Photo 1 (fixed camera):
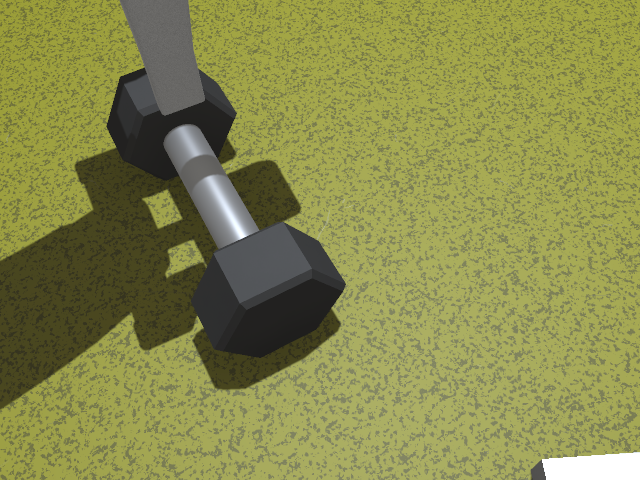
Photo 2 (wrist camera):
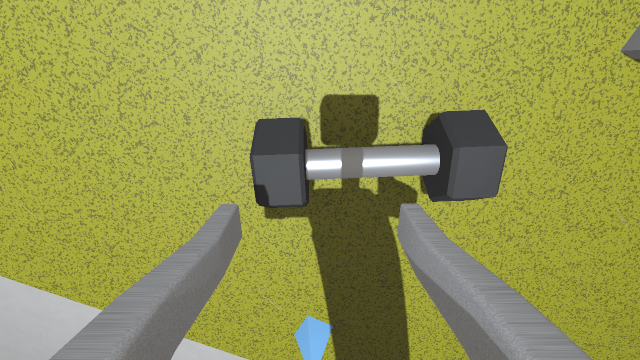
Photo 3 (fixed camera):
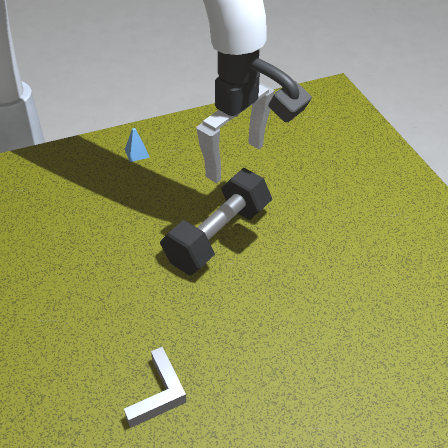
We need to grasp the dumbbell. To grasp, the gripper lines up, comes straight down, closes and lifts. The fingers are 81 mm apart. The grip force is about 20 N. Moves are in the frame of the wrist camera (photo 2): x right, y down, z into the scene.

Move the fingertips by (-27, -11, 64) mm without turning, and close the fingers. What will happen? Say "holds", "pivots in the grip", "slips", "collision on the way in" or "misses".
slips

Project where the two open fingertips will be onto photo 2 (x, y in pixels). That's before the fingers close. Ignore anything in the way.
(228, 194) and (337, 193)

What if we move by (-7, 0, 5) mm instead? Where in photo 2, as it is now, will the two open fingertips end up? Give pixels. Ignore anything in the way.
(230, 220) and (383, 219)

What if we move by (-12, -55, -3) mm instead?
(214, 113) and (375, 113)

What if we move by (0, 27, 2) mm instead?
(241, 272) and (397, 271)

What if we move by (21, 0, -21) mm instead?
(275, 228) and (460, 228)
